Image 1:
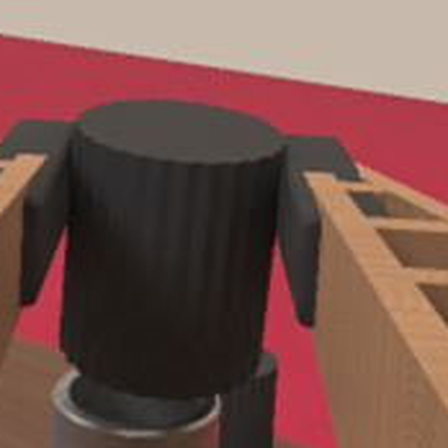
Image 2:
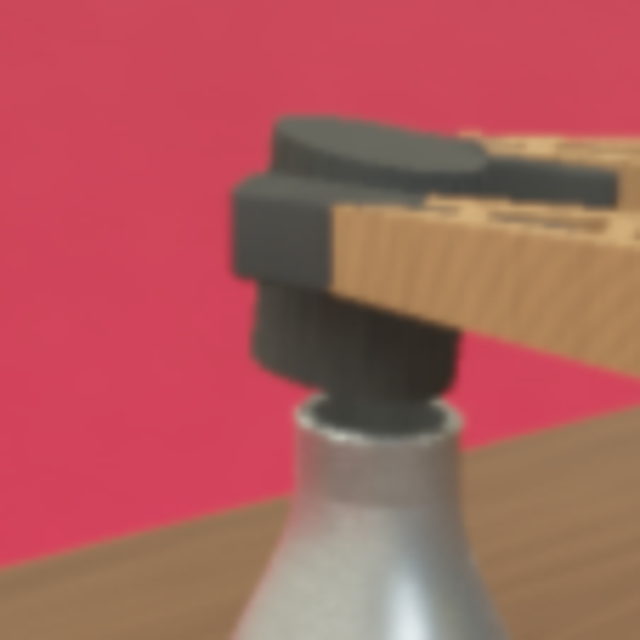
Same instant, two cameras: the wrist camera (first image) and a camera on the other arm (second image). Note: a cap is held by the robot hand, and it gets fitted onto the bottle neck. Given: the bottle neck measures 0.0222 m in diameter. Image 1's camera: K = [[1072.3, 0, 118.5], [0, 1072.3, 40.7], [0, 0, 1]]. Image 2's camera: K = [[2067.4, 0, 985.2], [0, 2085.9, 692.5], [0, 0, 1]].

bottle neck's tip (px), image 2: [380, 413]
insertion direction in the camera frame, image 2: [-0.15, 0.89, 0.43]
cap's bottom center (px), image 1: [159, 345]
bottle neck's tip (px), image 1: [136, 392]
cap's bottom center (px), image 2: [354, 368]
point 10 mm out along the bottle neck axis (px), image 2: [381, 342]

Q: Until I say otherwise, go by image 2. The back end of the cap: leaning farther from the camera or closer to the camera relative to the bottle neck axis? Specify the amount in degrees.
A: farther, 1 deg
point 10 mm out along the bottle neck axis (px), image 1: [140, 320]
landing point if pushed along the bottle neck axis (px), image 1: [157, 379]
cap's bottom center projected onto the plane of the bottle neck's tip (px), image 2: [353, 402]
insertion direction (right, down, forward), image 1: [-0.05, 0.99, 0.12]

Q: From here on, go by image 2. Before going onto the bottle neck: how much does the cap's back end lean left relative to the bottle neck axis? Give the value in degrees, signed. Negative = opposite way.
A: -6

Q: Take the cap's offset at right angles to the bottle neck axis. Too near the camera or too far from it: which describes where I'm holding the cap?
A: Too far from it.

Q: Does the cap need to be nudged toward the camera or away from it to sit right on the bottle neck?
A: Toward it

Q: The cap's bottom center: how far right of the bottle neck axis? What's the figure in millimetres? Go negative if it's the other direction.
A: -3.6

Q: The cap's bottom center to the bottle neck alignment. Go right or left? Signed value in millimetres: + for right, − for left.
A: 3.6
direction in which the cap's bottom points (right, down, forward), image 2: [-0.23, 0.89, 0.38]
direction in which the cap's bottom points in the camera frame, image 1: [-0.08, 0.97, 0.22]

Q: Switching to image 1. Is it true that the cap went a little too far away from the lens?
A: Yes

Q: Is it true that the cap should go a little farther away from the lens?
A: No

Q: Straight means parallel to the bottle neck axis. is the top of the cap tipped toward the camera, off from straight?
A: yes

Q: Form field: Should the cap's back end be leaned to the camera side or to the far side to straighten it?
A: The back end should be leaned 5° to the far side.
